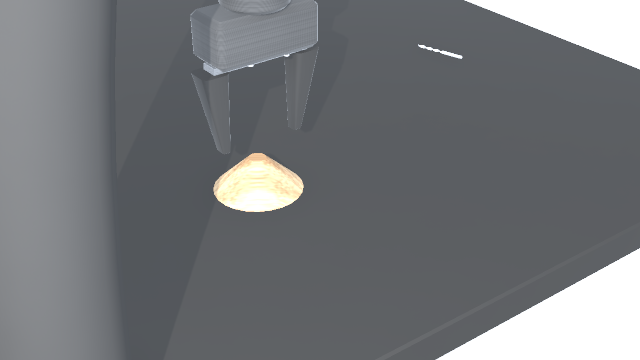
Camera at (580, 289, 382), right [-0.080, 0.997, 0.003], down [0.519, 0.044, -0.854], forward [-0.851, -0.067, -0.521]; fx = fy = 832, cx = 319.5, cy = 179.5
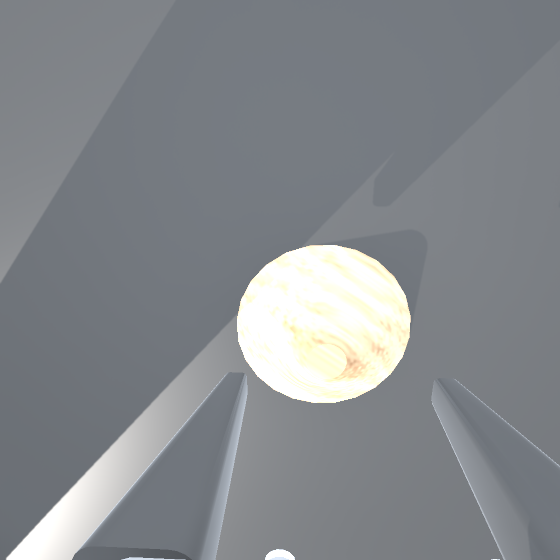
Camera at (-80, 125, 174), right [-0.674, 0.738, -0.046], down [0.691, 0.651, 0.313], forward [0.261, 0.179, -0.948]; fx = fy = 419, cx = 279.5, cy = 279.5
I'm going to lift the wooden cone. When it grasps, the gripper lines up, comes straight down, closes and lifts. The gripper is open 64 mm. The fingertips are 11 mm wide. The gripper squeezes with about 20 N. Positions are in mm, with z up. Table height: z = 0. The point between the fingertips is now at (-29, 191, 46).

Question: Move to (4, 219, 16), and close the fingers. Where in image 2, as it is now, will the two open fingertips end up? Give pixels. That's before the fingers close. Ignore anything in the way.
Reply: (253, 431) and (396, 436)

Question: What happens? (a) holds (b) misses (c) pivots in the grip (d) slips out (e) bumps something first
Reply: b
